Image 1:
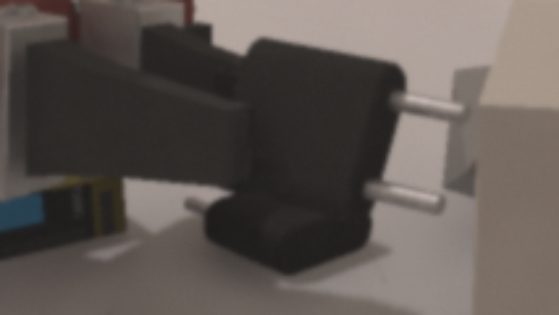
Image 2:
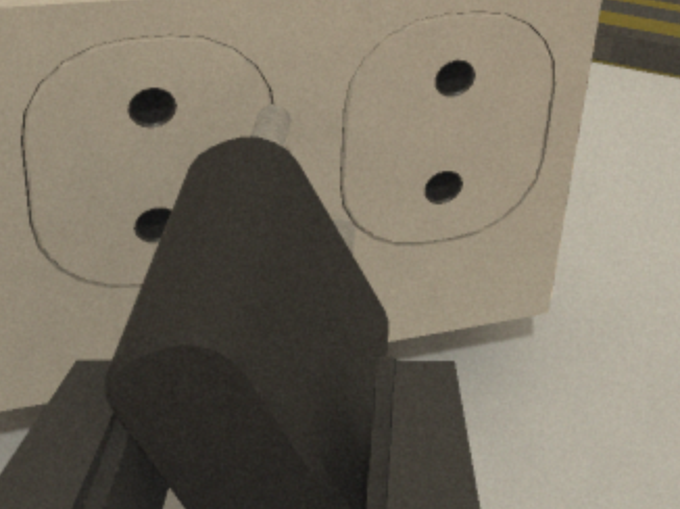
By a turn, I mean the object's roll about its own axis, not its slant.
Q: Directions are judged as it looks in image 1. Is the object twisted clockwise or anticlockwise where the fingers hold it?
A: Clockwise

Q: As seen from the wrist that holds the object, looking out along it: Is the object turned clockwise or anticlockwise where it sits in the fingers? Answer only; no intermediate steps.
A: Anticlockwise

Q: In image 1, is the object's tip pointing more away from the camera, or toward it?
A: Toward

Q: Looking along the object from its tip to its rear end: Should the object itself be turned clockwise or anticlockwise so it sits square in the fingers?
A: Anticlockwise
